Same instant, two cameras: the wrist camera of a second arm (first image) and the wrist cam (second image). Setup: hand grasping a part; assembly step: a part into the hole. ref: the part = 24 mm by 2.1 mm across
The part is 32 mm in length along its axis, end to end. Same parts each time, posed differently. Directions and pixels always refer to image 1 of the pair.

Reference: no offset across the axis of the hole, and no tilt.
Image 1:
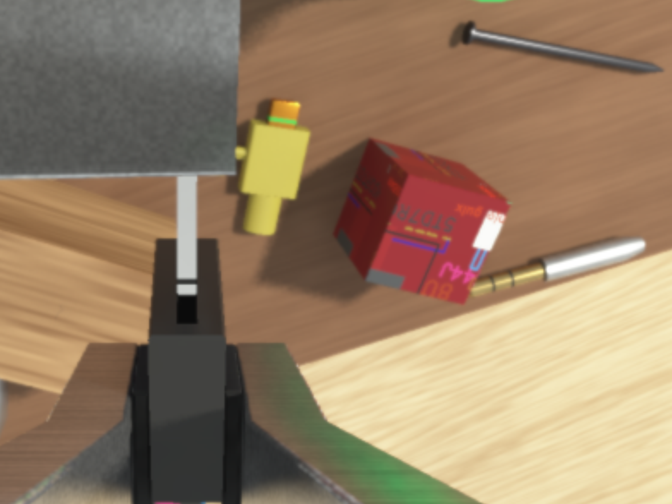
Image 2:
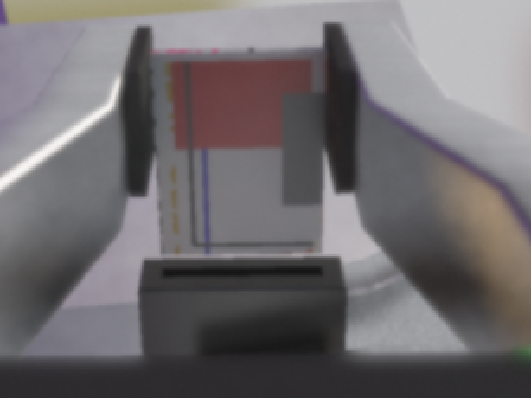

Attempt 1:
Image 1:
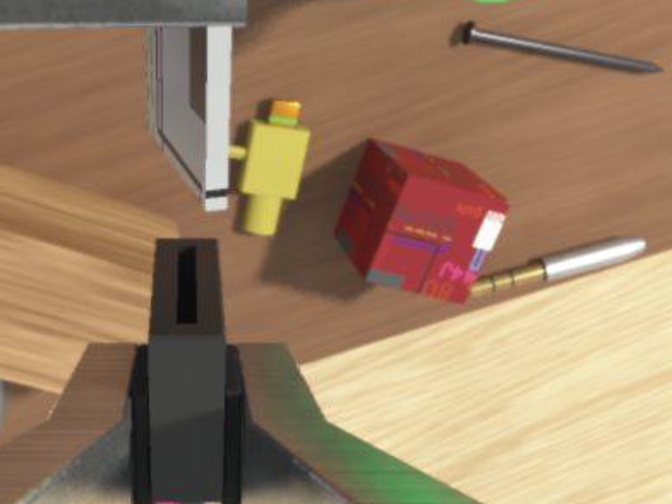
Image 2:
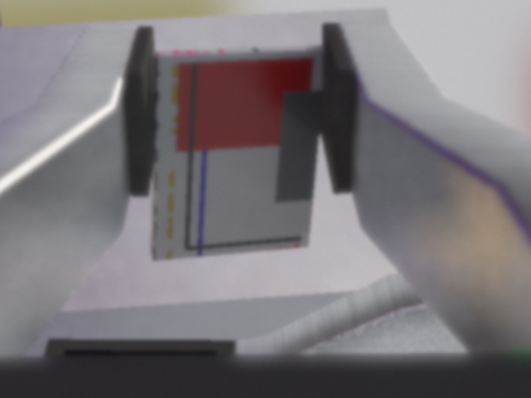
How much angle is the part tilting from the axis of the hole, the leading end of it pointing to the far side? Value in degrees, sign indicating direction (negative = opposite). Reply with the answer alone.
+3

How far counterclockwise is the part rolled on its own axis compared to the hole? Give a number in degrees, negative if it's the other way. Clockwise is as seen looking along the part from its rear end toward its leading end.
+15

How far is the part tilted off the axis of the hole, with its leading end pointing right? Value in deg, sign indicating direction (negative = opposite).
0

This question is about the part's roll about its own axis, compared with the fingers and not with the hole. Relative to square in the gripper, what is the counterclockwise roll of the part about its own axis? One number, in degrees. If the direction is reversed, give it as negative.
+15

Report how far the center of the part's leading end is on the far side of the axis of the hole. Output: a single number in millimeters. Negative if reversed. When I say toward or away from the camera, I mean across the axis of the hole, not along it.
-14

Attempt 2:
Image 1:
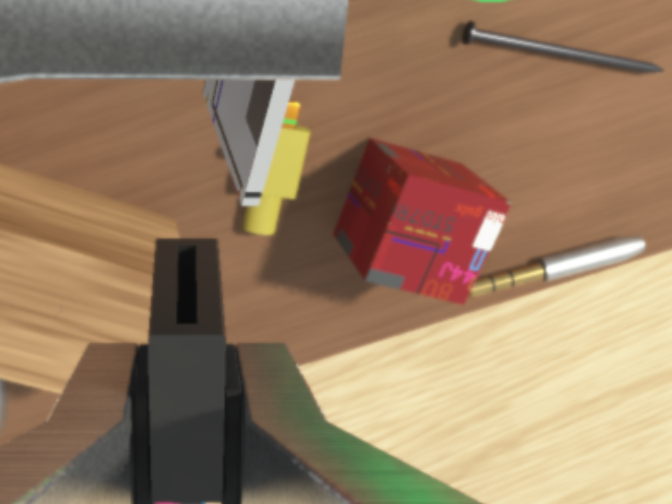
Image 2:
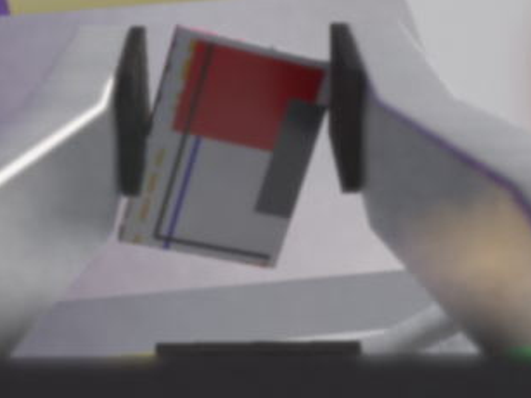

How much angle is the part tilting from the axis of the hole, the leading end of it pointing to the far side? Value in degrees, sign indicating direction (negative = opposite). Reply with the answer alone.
+18

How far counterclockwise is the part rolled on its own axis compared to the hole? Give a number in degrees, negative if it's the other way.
+12

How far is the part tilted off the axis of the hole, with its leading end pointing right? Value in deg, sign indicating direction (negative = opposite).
-10

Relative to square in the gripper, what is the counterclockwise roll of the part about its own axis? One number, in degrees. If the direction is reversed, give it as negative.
+14

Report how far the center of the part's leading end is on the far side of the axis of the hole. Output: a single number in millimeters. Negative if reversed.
+9

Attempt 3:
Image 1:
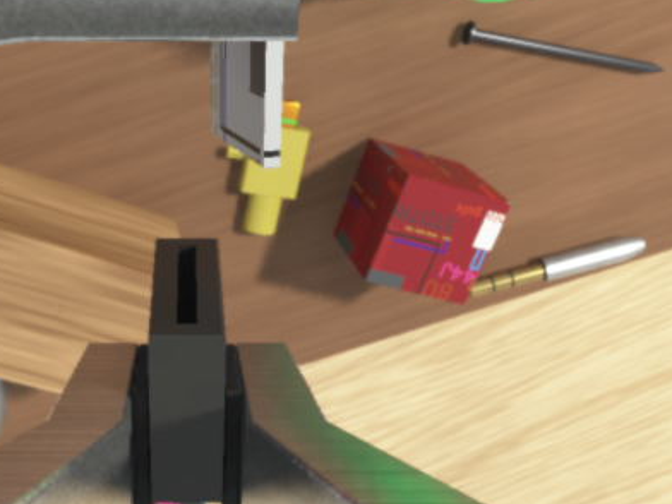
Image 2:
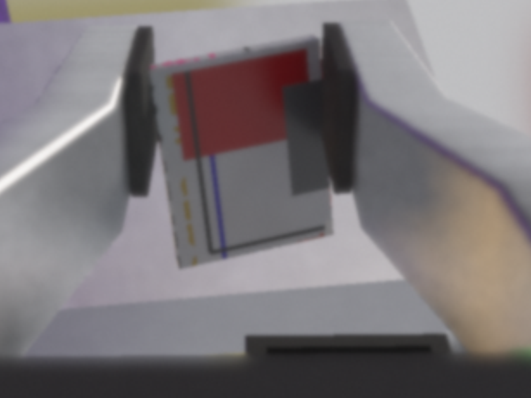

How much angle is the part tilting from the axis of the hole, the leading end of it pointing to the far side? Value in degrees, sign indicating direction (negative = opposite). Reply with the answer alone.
-5

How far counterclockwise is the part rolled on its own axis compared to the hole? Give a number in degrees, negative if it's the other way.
+14

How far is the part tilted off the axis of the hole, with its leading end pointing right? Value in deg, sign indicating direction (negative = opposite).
+1

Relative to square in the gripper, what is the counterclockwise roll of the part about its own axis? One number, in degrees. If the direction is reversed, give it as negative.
+14

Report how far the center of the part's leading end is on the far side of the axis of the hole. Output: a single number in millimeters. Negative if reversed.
+14
